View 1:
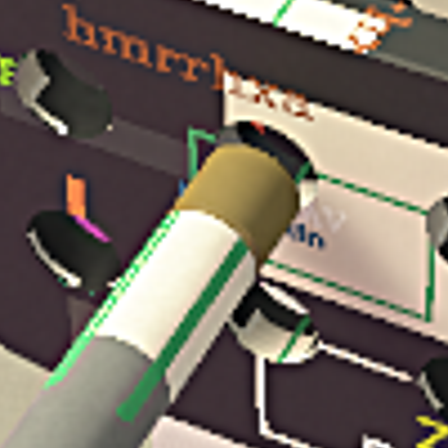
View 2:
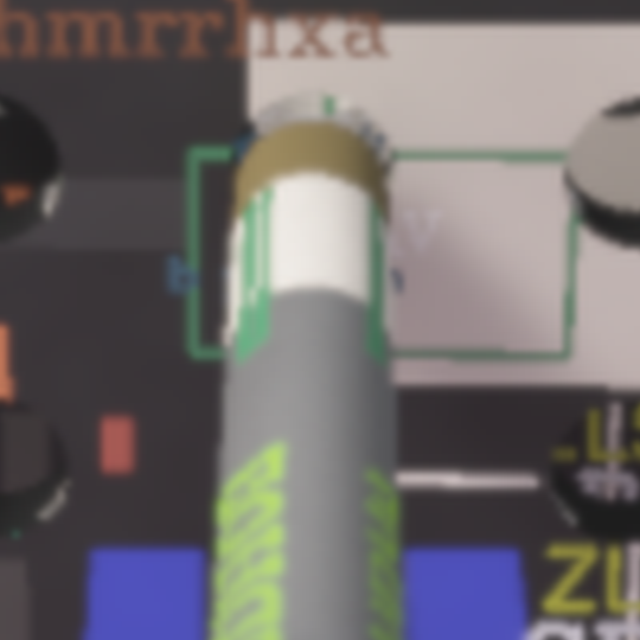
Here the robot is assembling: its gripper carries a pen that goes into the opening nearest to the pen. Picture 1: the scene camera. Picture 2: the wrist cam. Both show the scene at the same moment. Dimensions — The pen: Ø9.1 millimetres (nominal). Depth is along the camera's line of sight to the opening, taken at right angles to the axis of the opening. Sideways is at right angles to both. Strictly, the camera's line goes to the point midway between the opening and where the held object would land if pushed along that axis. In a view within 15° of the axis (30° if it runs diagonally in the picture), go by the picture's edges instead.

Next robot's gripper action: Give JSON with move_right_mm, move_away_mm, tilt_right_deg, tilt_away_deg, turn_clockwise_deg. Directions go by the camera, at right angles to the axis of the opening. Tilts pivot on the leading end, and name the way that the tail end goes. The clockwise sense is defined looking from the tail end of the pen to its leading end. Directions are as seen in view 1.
{"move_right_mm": -0.1, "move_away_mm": -0.3, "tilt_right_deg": 0, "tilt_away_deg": 0, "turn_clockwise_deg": 0}
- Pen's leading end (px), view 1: (258, 178)
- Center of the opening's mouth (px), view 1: (265, 165)
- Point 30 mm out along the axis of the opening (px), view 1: (96, 407)
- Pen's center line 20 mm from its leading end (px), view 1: (148, 336)
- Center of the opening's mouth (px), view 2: (312, 171)
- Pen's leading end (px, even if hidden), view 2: (312, 185)
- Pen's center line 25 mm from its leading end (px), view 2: (310, 363)
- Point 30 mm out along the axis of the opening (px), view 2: (310, 387)
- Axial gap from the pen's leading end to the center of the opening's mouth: 1.4 mm
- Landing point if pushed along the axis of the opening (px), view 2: (312, 176)
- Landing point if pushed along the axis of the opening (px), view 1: (266, 168)
